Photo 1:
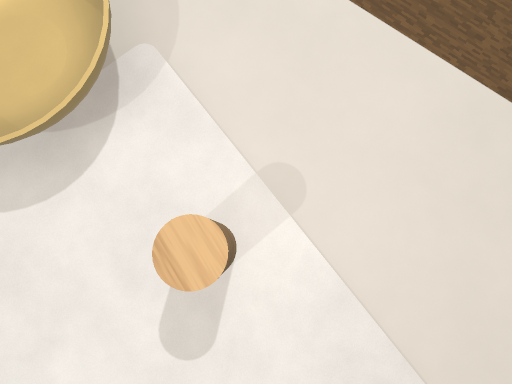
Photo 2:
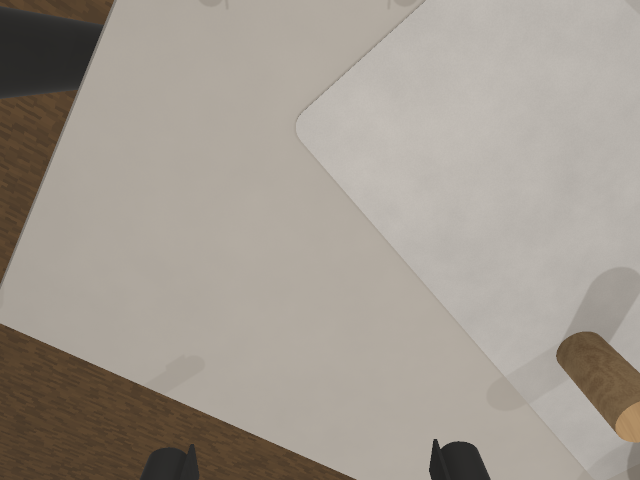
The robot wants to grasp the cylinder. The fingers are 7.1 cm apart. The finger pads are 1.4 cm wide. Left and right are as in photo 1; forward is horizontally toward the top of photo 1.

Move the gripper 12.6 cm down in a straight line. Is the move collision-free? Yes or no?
Yes
